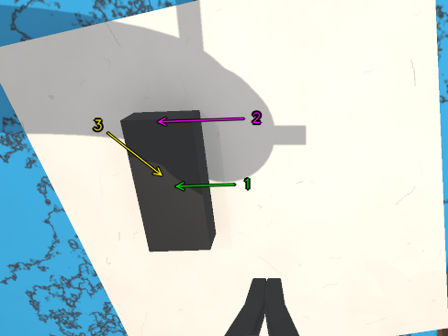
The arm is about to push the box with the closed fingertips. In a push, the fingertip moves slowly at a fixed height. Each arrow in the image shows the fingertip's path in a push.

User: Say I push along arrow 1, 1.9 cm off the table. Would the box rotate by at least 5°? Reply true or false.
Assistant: false
